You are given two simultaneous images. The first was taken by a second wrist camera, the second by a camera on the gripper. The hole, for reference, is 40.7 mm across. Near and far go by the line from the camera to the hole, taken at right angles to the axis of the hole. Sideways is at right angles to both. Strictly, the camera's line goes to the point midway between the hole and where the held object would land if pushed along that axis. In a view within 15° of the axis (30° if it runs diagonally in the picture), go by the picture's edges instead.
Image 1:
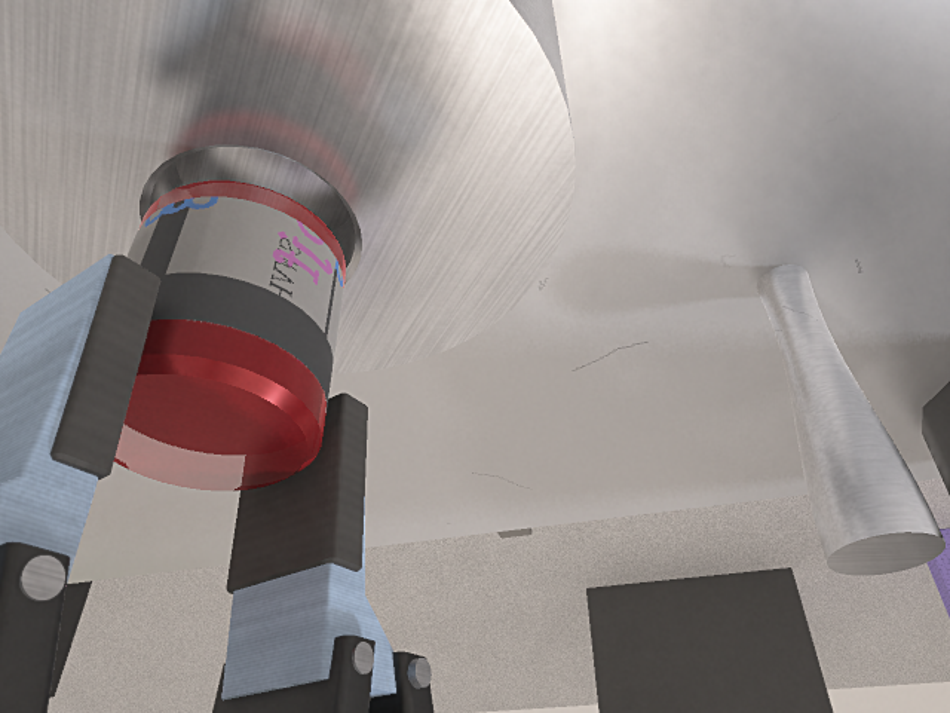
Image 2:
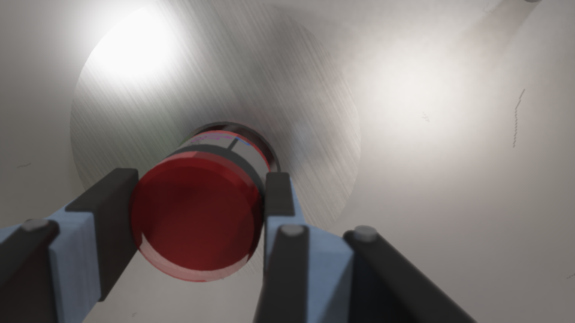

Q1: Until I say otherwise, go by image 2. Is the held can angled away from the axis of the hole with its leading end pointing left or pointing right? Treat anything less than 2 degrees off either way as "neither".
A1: neither
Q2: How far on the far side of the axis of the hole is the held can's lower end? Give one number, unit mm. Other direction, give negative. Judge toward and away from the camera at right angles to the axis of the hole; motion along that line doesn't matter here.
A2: -0.1
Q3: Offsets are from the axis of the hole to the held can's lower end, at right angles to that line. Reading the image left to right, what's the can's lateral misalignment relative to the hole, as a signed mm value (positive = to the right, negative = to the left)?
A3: -0.8 mm
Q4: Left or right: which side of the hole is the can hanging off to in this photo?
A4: left
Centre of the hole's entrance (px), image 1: (253, 235)
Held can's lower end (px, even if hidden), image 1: (247, 253)
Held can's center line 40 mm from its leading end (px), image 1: (200, 426)
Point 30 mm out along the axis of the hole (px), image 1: (222, 352)
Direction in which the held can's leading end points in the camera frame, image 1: [0.00, -0.78, 0.63]
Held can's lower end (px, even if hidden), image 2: (221, 179)
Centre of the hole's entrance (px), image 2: (226, 175)
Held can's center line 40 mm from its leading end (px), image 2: (194, 222)
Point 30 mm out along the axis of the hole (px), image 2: (209, 203)
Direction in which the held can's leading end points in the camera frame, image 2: [0.04, -0.27, 0.96]
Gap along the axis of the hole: 6.1 mm
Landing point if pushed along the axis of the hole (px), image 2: (224, 174)
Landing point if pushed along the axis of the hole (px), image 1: (252, 232)
